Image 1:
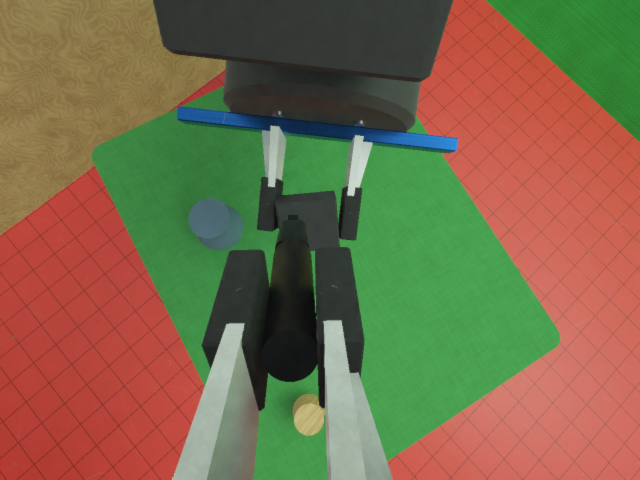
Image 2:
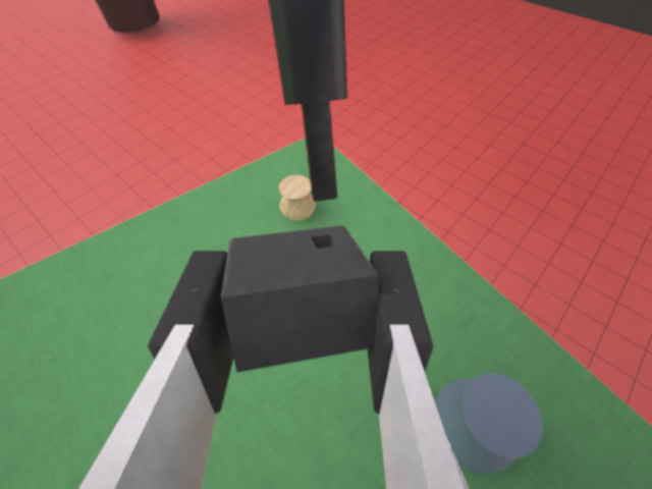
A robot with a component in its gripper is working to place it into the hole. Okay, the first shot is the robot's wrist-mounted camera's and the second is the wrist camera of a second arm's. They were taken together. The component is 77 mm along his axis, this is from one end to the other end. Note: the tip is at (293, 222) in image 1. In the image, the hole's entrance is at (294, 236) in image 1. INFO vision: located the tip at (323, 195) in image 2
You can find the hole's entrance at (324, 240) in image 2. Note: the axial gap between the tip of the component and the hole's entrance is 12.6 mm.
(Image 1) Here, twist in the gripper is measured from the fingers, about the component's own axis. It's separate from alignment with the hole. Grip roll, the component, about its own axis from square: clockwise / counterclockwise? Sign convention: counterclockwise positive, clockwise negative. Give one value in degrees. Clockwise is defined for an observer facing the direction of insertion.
-2
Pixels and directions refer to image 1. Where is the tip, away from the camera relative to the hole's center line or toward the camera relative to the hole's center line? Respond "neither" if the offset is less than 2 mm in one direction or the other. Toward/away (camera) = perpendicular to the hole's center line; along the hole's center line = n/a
toward
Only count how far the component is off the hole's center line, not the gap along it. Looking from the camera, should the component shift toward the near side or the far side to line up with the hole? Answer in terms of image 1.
Far side
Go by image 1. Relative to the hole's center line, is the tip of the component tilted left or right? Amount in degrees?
3° left
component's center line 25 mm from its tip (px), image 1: (292, 245)
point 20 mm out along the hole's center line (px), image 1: (291, 254)
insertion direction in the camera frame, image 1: [-0.02, -0.35, 0.94]
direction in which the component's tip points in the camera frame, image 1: [-0.07, -0.35, 0.93]
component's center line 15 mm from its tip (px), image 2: (313, 93)
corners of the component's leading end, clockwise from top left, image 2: (310, 191), (333, 188), (338, 199), (313, 202)
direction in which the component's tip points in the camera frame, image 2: [0.09, 0.90, 0.42]
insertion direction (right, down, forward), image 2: [0.05, 0.91, 0.42]
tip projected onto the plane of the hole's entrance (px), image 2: (327, 264)
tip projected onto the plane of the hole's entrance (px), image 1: (294, 213)
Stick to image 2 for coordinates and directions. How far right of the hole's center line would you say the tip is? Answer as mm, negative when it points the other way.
0.4
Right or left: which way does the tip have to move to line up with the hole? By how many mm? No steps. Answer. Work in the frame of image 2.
0.4 mm left
